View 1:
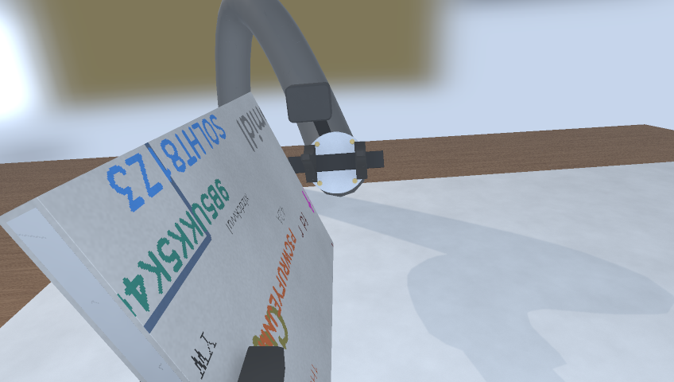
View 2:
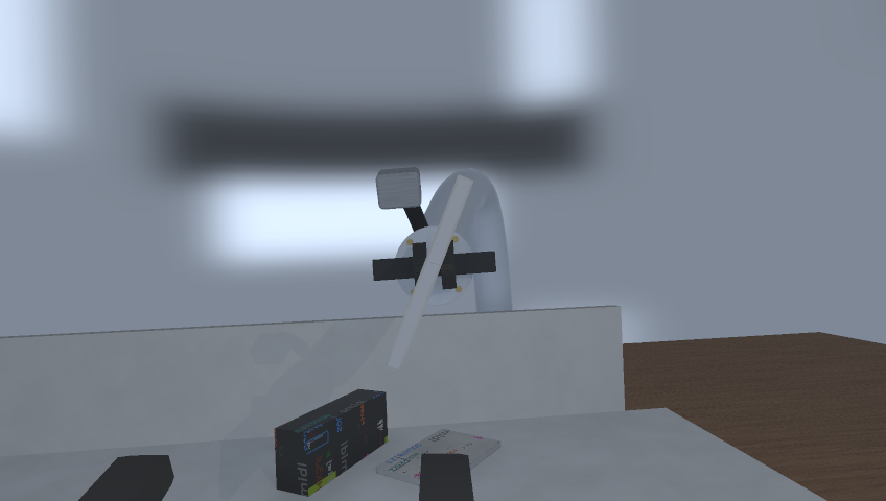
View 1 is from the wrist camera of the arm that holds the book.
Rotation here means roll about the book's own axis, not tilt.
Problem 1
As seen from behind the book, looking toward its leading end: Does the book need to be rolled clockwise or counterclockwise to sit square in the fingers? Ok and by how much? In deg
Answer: clockwise, 25 deg
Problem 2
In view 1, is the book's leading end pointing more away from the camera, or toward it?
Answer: away
